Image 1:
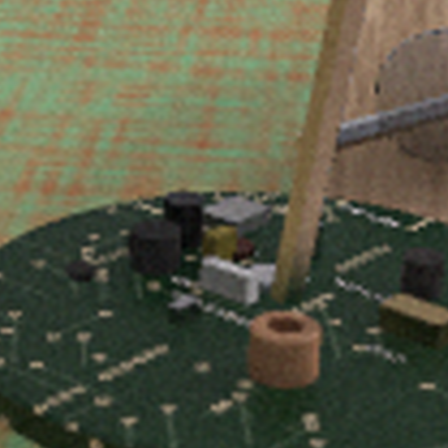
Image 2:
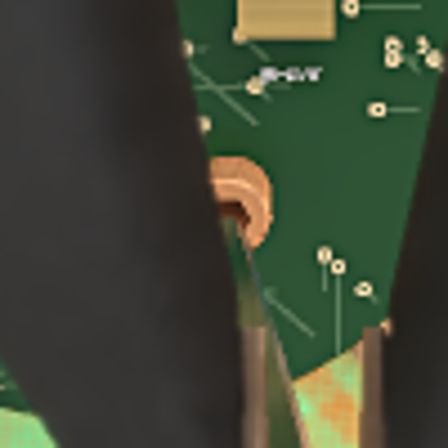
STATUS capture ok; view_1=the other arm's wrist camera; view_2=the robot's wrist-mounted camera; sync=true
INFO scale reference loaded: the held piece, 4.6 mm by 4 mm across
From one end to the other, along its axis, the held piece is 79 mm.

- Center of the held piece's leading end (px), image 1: (286, 297)
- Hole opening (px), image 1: (285, 325)
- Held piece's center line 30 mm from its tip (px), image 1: (332, 79)
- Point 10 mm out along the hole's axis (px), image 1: (289, 252)
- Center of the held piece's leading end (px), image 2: (223, 234)
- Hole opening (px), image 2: (226, 219)
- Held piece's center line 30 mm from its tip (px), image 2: (263, 379)
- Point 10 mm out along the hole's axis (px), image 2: (221, 261)
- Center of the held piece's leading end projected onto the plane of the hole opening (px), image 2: (225, 219)
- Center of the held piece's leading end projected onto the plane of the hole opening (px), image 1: (284, 324)
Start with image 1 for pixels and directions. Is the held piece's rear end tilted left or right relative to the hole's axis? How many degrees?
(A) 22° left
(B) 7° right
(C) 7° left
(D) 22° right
B
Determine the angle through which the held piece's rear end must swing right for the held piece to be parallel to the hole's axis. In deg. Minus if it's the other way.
-7
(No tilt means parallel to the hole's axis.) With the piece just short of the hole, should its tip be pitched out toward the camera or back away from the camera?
Out toward the camera
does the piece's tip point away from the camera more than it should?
yes
